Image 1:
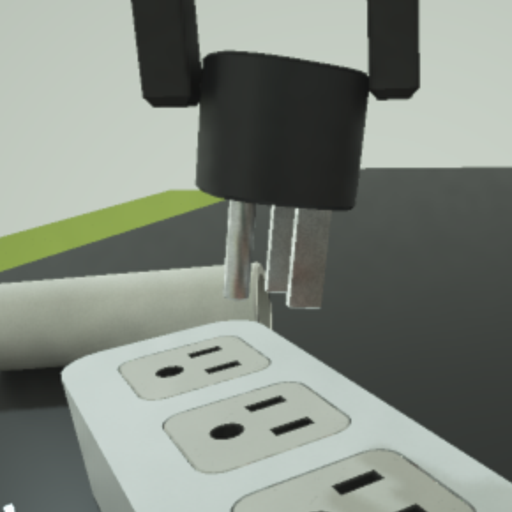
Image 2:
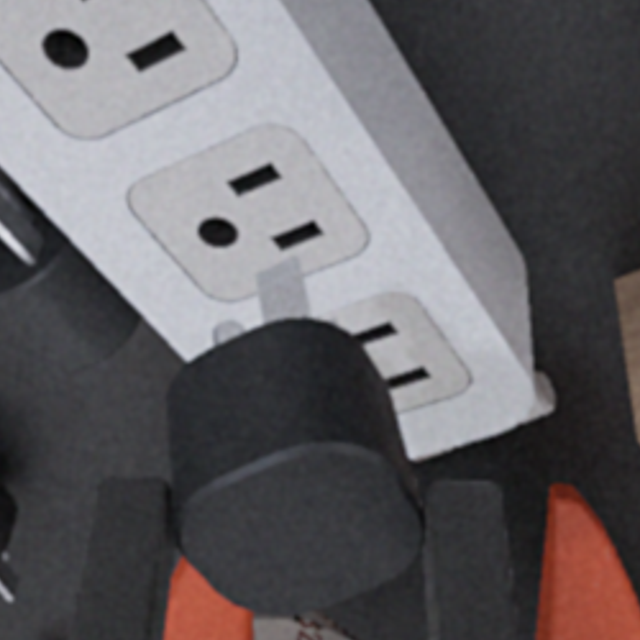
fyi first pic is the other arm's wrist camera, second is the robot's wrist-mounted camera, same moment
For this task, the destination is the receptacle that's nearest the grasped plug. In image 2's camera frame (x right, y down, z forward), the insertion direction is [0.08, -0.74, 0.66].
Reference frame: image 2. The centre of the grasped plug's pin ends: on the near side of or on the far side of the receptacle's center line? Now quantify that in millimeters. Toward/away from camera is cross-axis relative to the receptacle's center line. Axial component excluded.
near side, 4.4 mm

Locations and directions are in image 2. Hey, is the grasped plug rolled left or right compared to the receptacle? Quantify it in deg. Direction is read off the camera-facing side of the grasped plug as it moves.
right, 5°

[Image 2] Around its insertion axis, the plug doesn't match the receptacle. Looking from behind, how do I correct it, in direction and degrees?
Counter-clockwise by 5°

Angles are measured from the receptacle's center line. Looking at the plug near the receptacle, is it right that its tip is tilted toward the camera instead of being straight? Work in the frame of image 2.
No

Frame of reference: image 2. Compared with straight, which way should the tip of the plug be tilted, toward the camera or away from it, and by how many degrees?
Toward the camera, 8°

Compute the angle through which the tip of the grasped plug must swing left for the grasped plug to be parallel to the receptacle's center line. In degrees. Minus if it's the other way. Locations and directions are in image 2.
-11
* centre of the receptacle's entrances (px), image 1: (254, 422)
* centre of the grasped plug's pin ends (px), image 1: (266, 299)
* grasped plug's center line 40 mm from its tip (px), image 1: (285, 72)
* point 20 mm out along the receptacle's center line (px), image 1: (239, 327)
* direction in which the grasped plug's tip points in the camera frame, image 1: [-0.12, 0.95, 0.29]
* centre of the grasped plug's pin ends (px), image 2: (265, 313)
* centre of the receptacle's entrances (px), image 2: (248, 220)
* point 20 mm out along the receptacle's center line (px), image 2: (233, 310)
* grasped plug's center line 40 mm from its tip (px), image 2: (302, 530)
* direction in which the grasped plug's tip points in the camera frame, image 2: [-0.13, -0.66, 0.74]
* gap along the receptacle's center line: 23.8 mm
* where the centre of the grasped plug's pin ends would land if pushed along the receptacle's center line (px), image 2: (280, 203)
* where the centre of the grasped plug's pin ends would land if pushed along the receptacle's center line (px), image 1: (282, 411)

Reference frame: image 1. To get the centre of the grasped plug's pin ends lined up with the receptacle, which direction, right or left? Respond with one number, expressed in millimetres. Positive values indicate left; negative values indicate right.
5.7
